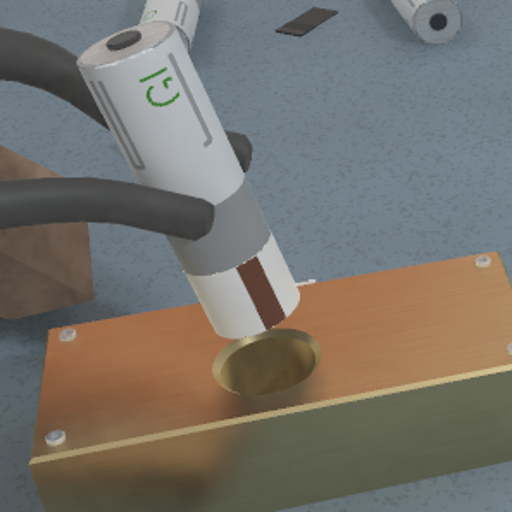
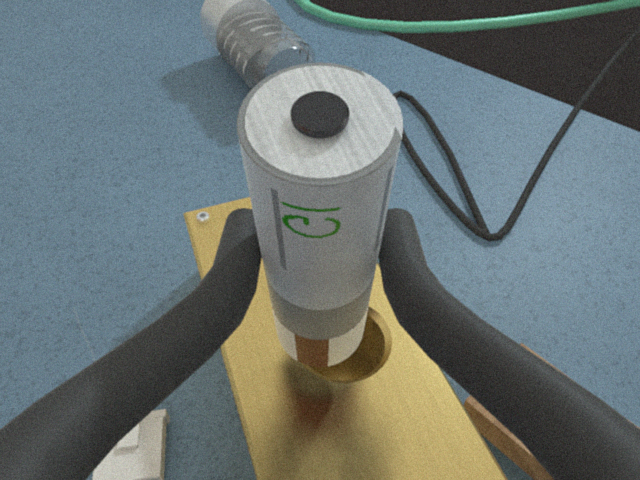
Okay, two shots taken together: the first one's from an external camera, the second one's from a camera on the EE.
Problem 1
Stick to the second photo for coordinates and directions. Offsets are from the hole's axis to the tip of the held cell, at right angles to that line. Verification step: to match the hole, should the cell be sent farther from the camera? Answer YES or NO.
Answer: YES
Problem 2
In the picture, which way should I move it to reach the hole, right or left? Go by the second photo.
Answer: right
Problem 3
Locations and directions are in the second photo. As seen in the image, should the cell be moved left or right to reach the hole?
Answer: Right
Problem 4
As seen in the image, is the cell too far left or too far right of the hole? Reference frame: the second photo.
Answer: Too far left
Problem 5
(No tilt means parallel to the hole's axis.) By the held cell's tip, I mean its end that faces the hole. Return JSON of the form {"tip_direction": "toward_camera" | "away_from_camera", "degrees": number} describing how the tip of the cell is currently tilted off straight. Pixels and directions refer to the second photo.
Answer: {"tip_direction": "away_from_camera", "degrees": 13}
